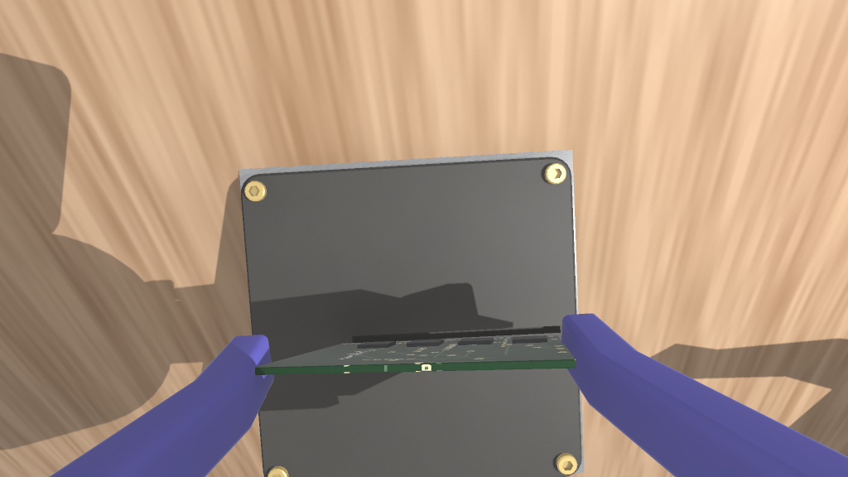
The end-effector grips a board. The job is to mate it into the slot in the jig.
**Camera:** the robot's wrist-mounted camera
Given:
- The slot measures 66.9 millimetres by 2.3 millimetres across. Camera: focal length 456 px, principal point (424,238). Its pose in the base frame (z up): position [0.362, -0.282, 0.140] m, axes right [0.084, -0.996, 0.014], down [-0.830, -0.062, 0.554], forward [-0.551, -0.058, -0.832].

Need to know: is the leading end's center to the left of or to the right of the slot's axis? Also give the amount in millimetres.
left, 3.7 mm
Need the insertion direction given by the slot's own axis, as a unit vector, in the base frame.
[-0.50, -0.07, -0.86]
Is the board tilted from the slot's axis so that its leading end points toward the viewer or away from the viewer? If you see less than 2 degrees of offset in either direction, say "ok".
away
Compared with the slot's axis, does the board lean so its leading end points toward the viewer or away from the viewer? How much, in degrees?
away, 12 degrees
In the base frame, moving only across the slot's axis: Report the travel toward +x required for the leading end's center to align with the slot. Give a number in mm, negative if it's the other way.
0.5
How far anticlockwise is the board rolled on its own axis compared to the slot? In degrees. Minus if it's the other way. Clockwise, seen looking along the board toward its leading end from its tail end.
1
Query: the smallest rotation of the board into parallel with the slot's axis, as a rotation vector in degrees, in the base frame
[11, -9, -6]
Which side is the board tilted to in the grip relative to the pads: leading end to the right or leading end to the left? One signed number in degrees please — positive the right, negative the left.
14
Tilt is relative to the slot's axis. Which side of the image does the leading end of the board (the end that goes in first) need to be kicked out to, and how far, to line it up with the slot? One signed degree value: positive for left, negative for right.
10°
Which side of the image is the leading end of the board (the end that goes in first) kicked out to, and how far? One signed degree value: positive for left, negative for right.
-10°
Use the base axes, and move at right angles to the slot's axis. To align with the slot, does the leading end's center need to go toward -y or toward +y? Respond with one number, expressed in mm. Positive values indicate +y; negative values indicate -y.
-3.7
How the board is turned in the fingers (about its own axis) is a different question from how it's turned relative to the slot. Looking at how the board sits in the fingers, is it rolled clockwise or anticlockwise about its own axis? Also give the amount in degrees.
0 degrees
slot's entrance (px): (455,334)
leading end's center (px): (444,342)
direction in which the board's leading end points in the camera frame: [0.22, 0.12, 0.97]
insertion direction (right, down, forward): [0.02, -0.06, 1.00]
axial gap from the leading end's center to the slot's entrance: 8.0 mm
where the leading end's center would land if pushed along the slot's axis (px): (444,335)
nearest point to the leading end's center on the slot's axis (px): (457,341)
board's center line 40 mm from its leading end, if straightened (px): (450,395)
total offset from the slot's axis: 3.7 mm
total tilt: 16 degrees
